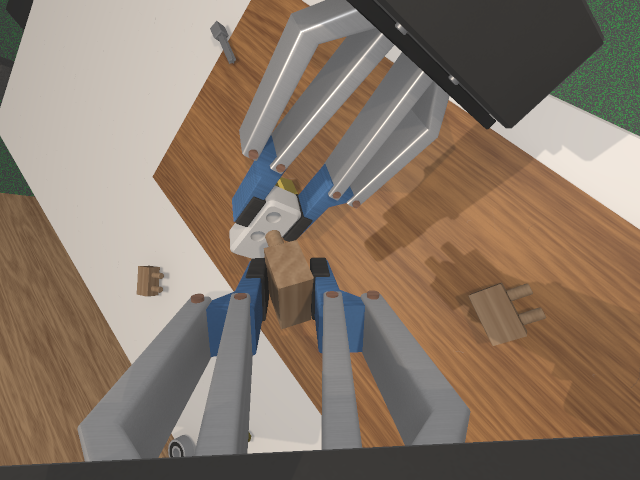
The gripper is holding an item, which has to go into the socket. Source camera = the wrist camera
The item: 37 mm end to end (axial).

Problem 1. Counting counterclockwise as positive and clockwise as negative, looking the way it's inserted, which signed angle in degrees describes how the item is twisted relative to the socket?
35°
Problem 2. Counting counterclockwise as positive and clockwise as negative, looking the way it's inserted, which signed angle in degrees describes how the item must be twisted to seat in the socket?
-35°
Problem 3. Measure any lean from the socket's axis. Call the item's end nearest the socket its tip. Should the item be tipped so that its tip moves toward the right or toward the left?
Its tip should move toward the right.
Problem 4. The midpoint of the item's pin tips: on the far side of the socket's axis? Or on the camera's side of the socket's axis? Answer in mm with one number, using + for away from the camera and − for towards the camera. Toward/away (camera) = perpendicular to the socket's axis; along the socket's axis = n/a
-8.2
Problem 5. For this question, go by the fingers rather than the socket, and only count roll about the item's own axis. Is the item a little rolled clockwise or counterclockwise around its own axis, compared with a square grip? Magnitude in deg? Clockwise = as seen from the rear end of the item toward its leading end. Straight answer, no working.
0 deg
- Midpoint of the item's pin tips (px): [273, 245]
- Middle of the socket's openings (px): [265, 227]
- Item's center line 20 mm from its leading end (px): [284, 276]
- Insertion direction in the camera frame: [-0.20, -0.74, 0.64]
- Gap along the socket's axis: 21.5 mm
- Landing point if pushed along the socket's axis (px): [268, 216]
